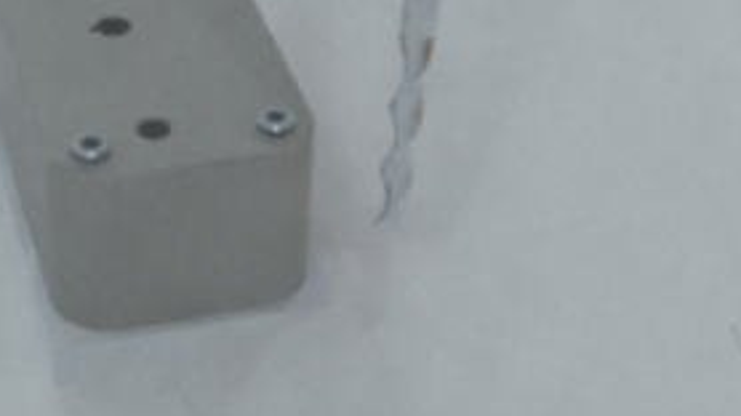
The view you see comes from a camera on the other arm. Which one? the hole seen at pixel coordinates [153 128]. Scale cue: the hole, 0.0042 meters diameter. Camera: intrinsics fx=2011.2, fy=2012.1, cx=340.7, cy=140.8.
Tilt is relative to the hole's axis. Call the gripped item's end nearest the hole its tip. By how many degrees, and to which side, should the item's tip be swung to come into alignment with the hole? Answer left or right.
2 degrees, right
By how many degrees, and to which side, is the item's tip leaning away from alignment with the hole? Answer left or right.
2 degrees, left
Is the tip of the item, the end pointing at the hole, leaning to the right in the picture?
No
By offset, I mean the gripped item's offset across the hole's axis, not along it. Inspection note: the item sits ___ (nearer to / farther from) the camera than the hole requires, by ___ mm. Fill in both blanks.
Nearer to, 21 mm
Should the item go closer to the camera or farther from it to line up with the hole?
Farther
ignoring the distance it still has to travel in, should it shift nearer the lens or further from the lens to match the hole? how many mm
further from the lens, 21 mm
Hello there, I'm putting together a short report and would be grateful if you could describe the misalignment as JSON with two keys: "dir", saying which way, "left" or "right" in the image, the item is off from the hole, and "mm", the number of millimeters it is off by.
{"dir": "right", "mm": 28}
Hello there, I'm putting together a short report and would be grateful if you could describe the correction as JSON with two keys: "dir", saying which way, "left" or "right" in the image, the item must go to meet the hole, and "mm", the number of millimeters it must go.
{"dir": "left", "mm": 28}
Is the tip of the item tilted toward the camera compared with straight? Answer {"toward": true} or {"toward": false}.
{"toward": false}
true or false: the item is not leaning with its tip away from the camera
false
